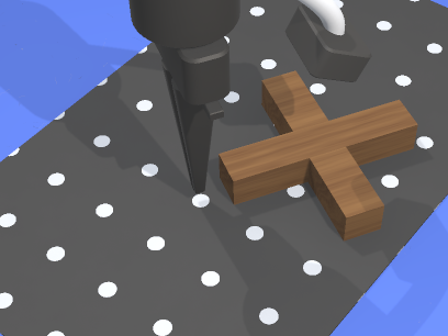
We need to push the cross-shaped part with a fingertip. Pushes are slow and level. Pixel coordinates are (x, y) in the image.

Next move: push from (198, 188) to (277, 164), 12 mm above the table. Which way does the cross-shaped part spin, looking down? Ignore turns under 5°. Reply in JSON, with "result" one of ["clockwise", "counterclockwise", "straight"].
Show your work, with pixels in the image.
In the image, it goes mostly right.
The center of mass is at (318, 151).
The push's line passes through the center of mass.
Pushing right, through the center of mass, slides it with almost no turn.
Answer: {"result": "straight"}
